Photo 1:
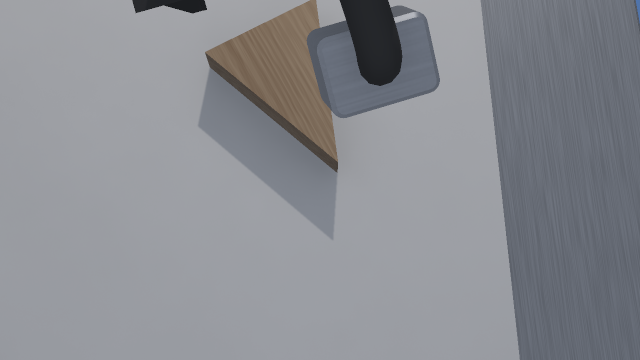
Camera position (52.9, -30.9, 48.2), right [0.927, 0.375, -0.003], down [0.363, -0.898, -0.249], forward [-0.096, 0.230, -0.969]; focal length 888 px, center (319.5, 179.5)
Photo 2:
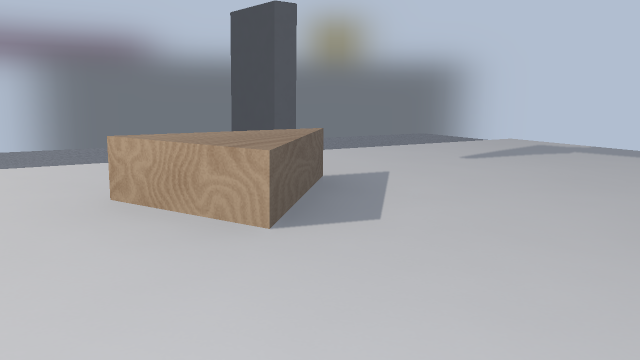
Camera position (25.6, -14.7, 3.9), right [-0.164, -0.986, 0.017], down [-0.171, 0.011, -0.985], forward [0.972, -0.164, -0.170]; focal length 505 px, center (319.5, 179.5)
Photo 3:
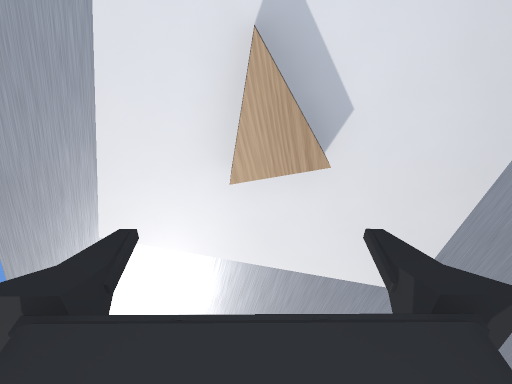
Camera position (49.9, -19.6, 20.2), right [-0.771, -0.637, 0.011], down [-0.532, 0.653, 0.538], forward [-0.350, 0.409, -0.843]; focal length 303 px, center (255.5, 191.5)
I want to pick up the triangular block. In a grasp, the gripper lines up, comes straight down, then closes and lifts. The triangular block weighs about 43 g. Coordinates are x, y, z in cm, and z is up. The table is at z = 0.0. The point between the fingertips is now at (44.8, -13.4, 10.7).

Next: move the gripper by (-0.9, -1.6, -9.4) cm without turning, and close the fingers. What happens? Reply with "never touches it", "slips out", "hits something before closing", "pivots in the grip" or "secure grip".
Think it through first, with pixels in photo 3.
Open fingertips: (207, 130) and (346, 131)
Their height above the table: 1.3 cm
Way in: clear.
The fingers overlap it by 0.9 cm from their tips.
Width at the pads: 5.0 cm
Once gripped, the pads press on it about 20° from head-on.
Weight: about 43 g
Center of mass: (271, 128), 0.2 cm horizontally from the middle of where it's gripped
The pads can hold that.
Answer: secure grip

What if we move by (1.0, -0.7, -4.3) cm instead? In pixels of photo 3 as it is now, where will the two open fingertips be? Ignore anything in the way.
(152, 159) and (334, 159)
